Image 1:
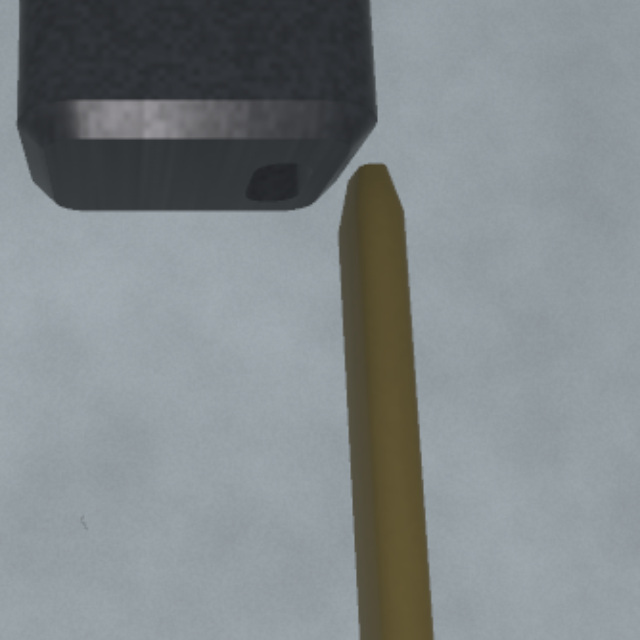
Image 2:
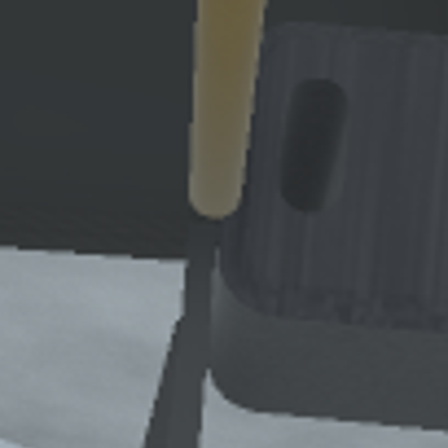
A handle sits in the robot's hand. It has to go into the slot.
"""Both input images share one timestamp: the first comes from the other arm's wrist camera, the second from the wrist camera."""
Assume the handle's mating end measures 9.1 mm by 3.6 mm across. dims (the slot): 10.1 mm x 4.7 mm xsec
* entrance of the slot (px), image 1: (277, 183)
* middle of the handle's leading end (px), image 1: (366, 174)
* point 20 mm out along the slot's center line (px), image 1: (286, 430)
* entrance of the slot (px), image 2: (314, 145)
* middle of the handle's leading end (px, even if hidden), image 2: (217, 172)
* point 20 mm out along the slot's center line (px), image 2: (336, 41)
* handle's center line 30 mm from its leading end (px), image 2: (231, 12)
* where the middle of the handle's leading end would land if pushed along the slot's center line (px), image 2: (217, 173)
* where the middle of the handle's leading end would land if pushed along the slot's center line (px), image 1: (366, 172)
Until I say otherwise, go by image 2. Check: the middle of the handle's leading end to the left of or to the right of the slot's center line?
left
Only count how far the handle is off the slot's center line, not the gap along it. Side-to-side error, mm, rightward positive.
-6.5 mm
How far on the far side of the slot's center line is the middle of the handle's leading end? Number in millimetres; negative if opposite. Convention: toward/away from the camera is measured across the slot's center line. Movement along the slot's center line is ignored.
-3.1
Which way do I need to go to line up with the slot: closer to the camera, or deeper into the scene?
Deeper into the scene.
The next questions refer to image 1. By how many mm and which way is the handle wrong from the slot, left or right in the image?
7.1 mm right
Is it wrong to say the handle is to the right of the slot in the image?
No
